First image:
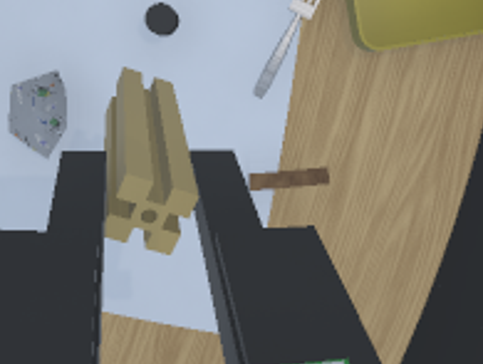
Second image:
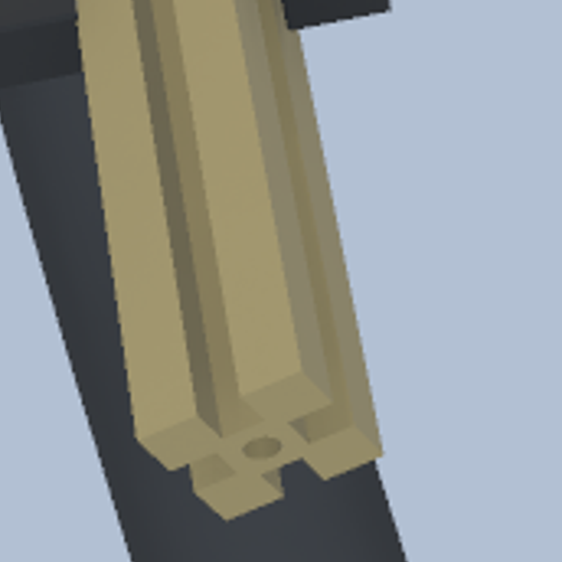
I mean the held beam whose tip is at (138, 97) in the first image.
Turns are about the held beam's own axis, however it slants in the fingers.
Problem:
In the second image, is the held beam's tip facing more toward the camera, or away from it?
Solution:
Toward
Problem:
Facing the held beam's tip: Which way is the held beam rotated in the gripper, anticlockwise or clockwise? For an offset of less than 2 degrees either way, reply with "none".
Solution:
Anticlockwise
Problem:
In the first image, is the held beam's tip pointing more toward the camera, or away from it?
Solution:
Away
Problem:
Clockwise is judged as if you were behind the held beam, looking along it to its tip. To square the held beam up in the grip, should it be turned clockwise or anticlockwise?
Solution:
Anticlockwise
